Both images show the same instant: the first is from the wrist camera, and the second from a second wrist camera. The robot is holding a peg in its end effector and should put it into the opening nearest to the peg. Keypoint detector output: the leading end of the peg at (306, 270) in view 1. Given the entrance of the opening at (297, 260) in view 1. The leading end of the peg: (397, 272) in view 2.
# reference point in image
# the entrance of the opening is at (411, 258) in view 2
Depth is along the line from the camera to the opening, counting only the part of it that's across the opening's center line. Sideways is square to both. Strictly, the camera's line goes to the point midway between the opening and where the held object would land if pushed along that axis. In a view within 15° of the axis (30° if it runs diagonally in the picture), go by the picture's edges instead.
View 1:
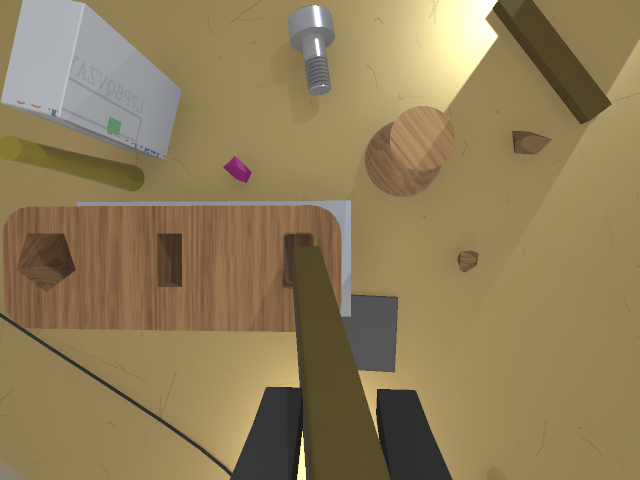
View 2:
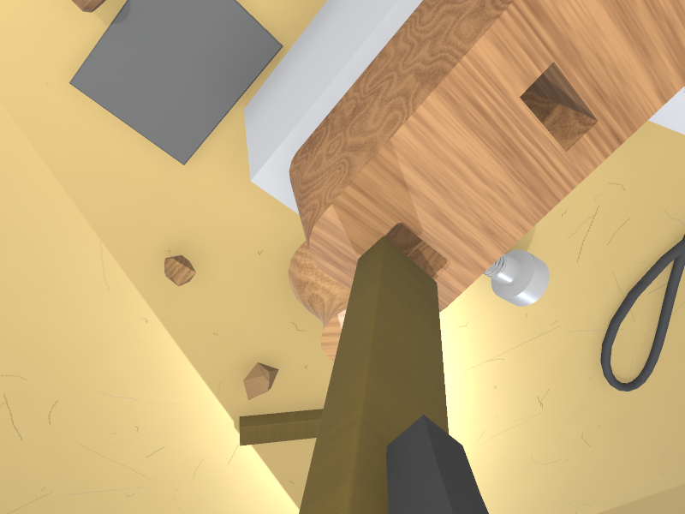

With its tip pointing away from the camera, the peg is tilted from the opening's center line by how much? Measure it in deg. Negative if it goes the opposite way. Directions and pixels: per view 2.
+14
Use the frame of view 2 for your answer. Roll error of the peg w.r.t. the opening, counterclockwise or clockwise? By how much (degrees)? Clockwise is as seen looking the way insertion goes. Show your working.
Across its tip, its midline runs from (370, 247) to (423, 295)
Matched to the opening, that would run from (370, 247) to (423, 295)
So it's rolled about 0°
=> 0 degrees
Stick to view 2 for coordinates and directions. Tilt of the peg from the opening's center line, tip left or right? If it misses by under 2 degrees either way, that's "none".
right
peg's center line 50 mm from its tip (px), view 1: (322, 368)
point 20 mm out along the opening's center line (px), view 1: (290, 266)
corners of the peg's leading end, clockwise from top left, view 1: (292, 246), (320, 246), (320, 293), (293, 294)
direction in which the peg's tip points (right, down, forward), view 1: [-0.11, -0.32, 0.94]
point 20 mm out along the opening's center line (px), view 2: (440, 307)
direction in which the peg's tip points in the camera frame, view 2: [0.13, -0.45, 0.88]
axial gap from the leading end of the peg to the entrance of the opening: 4.4 mm
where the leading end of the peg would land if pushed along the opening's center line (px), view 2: (392, 262)
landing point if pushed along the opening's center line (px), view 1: (307, 269)
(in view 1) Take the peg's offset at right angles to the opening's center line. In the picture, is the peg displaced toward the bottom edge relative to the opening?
Yes
